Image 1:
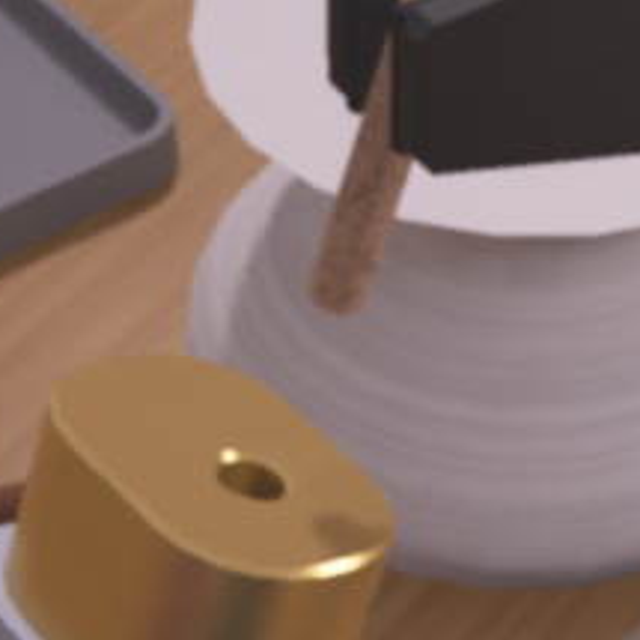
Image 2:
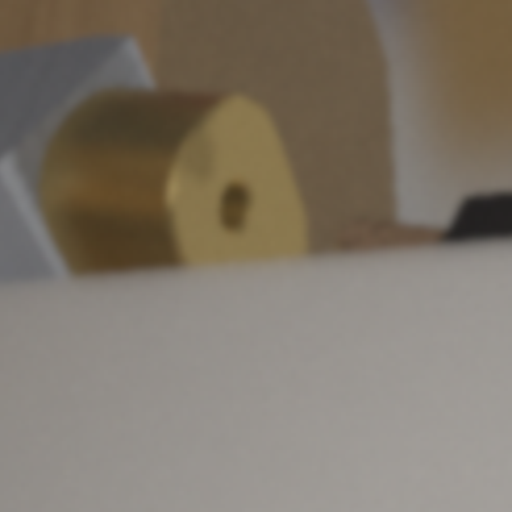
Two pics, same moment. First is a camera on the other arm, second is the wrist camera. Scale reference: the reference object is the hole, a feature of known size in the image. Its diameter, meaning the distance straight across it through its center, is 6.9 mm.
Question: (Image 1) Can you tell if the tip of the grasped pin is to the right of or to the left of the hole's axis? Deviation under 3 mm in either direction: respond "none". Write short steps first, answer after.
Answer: Tip at [333, 304], hole at [252, 475]
Gap along the axis ≈ 18.5 mm
Pushed straight in, it lands at [278, 469]
Its miss has a component of 22.9 px right
Scale that way ≈ 10.55 px/mm
Offset = 22.9 / 10.55 = 2.2 mm
So: none
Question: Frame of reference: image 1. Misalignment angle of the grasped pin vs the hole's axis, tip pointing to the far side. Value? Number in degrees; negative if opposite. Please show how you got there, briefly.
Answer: Tip at [333, 304]
10 mm back along its center line: [364, 209]
If it were straight, that would be at [364, 209]
The difference has a component of 0.0 px to the near side
At about 4.48 px/mm, that's 0.0 / 4.48 = 0.0 mm
Its back end leans asin(0.0 / 10) = 0° that way
So: 0
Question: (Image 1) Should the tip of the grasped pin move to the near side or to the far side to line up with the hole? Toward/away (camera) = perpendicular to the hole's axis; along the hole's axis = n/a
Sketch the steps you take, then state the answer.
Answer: Image 1: tip at [333, 304], hole at [252, 475]
Image 2: tip at [345, 237], hole at [237, 206]
Let g be the gap along the axis, d the offset away from image 1's camera, and s the offset to the right in image 1
s ≈ 2.2 mm
In image 1 it looks 17.1 mm out along the axis: 0.85 g + 0.52 d = 17.1
In image 2 it looks 2.4 mm across the axis (down is positive): 1.0 d - 0.08 s = 2.4
Solving: g = 18.5 mm, d = 2.6 mm
So: Near side
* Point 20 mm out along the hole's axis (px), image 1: [311, 294]
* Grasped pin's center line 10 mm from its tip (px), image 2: [414, 246]
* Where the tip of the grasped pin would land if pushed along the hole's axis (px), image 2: [224, 223]
